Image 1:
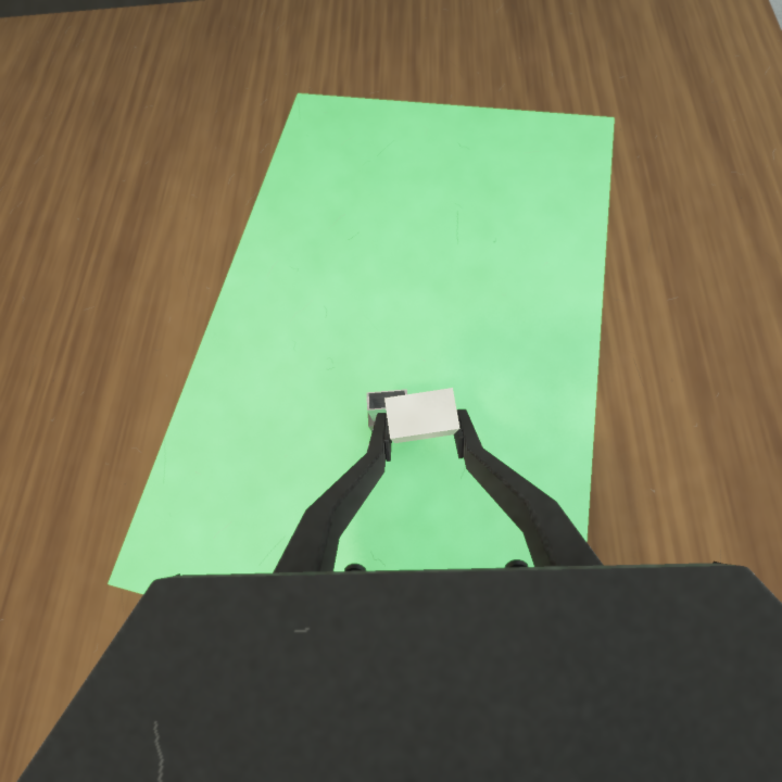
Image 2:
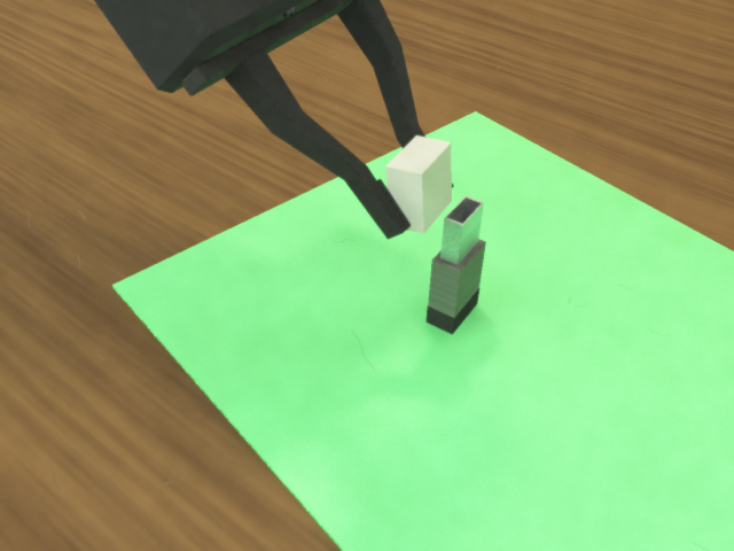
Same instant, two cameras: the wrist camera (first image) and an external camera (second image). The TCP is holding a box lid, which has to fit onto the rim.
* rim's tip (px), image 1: [387, 399]
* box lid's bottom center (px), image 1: [421, 421]
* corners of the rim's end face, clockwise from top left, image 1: [366, 392], [407, 389], [408, 407], [367, 410]
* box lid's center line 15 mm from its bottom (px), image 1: [421, 417]
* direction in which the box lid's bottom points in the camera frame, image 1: [0.07, 0.20, 0.98]
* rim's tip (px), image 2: [464, 210]
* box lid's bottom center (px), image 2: [421, 213]
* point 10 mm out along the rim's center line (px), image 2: [466, 191]
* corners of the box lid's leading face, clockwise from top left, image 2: [419, 193], [451, 201], [424, 234], [390, 225]
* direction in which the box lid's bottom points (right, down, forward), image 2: [0.09, 0.77, 0.63]
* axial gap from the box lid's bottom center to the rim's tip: 2 mm
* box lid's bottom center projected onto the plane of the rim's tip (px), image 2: [421, 218]
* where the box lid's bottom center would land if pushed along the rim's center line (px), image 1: [421, 423]

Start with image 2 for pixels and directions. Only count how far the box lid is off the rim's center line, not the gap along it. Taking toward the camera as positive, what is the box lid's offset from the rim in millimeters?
8 mm

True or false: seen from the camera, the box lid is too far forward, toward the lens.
True

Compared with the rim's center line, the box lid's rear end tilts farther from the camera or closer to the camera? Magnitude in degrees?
2.8° farther

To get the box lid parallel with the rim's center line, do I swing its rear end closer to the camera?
yes

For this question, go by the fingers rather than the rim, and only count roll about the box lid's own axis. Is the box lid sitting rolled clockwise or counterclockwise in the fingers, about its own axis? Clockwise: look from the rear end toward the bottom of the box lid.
counterclockwise

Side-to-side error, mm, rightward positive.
-18 mm

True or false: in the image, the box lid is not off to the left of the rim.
False

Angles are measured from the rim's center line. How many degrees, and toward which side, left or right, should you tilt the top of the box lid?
5.5 degrees, right

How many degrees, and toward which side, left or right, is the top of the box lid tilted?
5.5 degrees, left

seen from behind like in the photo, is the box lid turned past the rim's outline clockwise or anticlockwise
anticlockwise

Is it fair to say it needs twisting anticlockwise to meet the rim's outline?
No

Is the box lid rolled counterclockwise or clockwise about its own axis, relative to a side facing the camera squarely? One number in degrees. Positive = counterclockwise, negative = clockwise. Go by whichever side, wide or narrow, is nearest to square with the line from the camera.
-28.3

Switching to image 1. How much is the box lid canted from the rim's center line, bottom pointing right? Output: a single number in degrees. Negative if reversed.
-0.3
